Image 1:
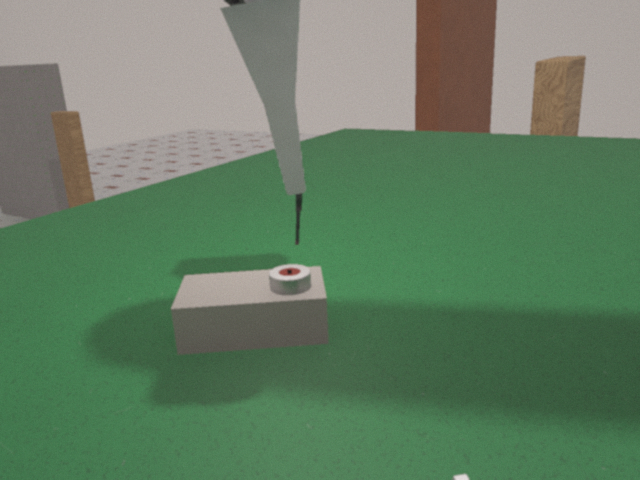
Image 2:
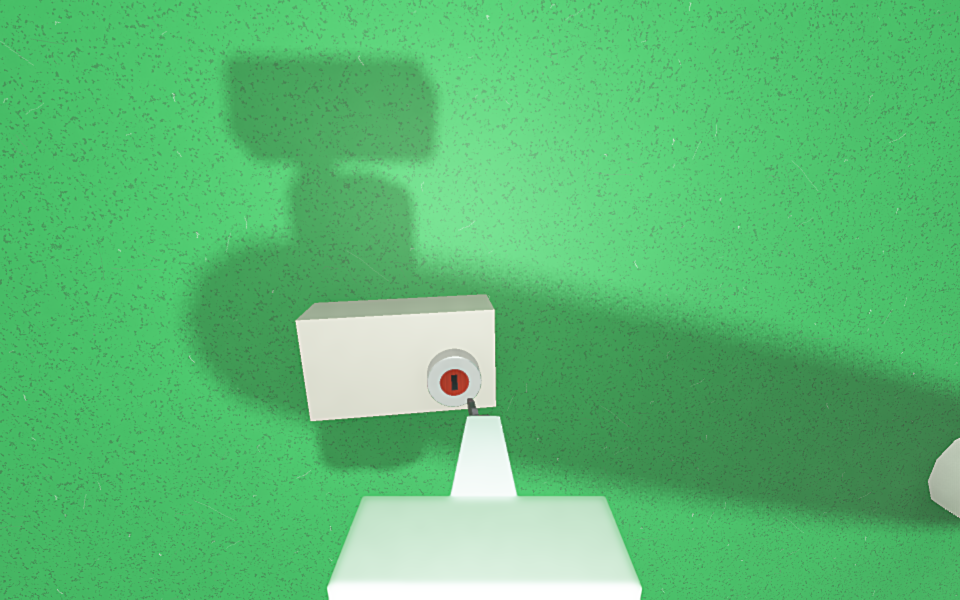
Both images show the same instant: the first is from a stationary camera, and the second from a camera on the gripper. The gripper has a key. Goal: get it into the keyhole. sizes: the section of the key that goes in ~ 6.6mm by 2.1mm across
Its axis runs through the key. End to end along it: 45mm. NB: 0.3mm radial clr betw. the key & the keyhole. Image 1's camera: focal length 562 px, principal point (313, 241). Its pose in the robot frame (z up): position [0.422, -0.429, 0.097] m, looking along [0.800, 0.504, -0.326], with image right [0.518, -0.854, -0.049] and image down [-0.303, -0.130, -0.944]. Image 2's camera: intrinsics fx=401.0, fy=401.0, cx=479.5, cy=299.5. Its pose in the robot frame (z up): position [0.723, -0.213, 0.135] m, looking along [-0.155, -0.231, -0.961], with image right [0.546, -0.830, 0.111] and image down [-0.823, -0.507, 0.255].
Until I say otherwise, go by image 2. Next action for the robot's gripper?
Tilt the key's rear end 4.8° left and 4.2° toward the camera, pivoting on its leading end. Move the key 5 mm left. Then guide it straight in.
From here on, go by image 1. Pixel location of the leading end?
(297, 244)
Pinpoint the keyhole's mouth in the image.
(289, 271)
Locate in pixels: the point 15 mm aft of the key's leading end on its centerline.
(297, 218)
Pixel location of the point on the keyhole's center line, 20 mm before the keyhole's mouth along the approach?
(287, 238)
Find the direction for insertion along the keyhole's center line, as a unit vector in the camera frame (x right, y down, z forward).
[0.05, 0.94, 0.33]
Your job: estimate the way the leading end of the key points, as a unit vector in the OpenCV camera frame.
[-0.04, 0.92, 0.38]
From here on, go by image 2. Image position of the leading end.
(469, 400)
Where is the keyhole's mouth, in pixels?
(454, 382)
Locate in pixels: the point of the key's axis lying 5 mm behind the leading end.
(472, 407)
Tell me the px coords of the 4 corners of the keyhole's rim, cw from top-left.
(450, 374), (457, 374), (458, 390), (451, 390)
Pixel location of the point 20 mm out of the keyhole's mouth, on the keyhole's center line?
(457, 406)
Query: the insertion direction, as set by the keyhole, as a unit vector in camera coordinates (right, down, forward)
[-0.11, -0.25, 0.96]
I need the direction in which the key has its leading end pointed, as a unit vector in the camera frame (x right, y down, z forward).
[-0.20, -0.31, 0.93]
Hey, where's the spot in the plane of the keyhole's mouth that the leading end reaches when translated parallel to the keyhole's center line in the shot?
(466, 381)
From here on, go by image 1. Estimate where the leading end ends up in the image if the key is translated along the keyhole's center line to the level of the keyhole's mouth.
(298, 271)
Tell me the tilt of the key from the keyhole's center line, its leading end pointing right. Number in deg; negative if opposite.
-5.1
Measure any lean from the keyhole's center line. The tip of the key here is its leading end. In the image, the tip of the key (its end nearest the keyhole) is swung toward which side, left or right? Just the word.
left
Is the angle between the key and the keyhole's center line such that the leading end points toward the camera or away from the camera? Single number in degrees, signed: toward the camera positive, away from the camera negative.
-3.7
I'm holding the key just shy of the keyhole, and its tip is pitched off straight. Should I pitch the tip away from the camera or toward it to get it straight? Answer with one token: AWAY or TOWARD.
TOWARD
